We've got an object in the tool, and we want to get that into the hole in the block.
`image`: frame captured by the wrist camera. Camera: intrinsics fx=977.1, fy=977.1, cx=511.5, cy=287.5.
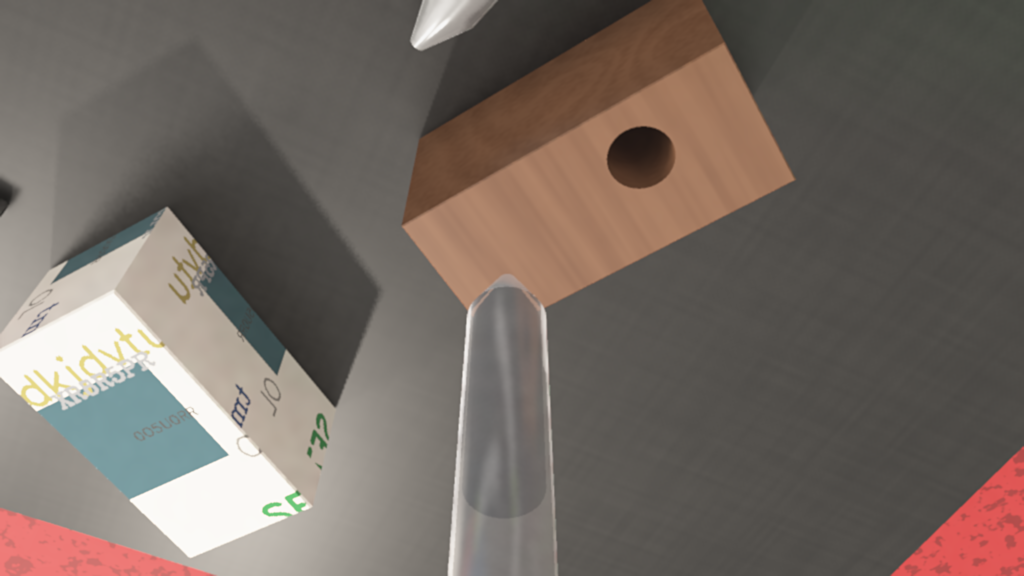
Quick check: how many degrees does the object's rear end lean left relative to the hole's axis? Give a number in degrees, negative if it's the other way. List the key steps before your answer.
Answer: Tip at (507, 281)
50 mm back along its center line: (504, 452)
If it were straight, that would be at (504, 452)
The difference has a component of 0.0 px right
At about 6.34 px/mm, that's 0.0 / 6.34 = 0.0 mm
Its rear end leans asin(0.0 / 50) = 0° that way
Final answer: 0
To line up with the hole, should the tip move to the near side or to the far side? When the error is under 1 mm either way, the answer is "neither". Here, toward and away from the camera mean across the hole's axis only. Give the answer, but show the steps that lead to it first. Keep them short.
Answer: Tip at (507, 281), hole at (641, 158)
Gap along the axis ≈ 35.2 mm
Pushed straight in, it lands at (508, 199)
Its miss has a component of 26.1 px to the far side
Scale that way ≈ 3.96 px/mm
Offset = 26.1 / 3.96 = 6.6 mm
Final answer: near side
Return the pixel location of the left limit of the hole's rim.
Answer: (606, 162)
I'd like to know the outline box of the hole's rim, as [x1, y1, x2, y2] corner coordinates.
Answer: [606, 126, 675, 188]
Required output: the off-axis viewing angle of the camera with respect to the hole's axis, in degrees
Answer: 26 deg
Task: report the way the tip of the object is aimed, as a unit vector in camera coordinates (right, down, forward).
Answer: [0.00, -0.54, 0.84]
